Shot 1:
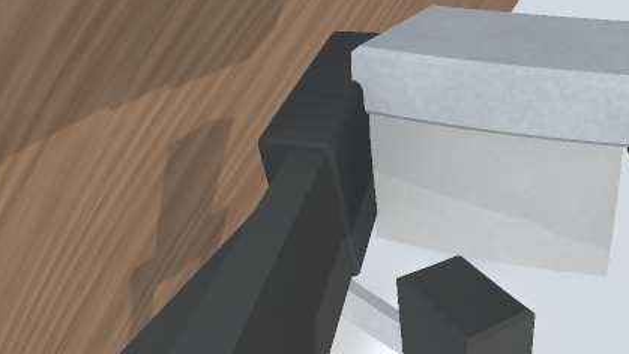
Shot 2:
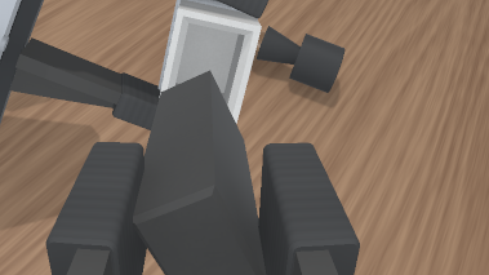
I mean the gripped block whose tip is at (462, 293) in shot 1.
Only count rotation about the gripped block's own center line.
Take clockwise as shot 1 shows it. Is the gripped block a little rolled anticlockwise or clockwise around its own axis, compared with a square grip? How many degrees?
Clockwise, 25°
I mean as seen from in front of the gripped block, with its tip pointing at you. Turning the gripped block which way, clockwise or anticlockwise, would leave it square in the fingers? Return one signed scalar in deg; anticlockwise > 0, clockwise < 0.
25
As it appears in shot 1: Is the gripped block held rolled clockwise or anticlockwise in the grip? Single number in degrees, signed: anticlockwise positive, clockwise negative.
-25
